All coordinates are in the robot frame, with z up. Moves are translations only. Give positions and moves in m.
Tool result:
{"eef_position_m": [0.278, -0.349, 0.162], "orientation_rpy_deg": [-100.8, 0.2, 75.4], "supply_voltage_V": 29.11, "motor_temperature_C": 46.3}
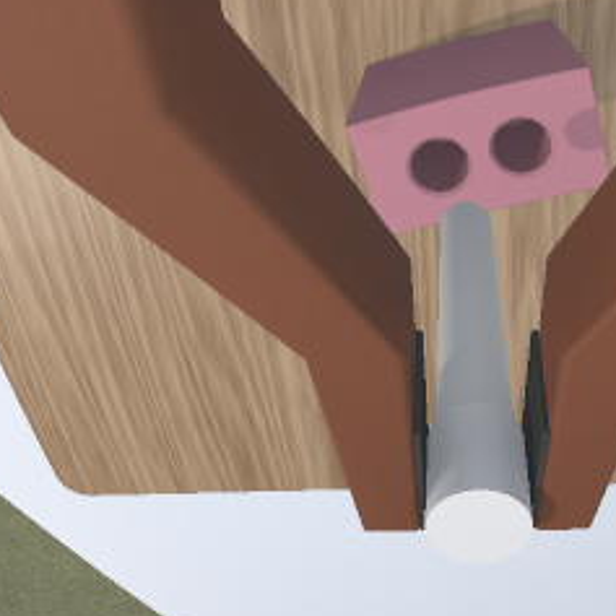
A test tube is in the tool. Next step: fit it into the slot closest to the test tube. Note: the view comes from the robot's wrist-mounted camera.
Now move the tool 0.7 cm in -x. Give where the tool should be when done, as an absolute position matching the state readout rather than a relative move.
[0.271, -0.349, 0.162]
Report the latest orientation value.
[-100.8, 0.2, 75.4]
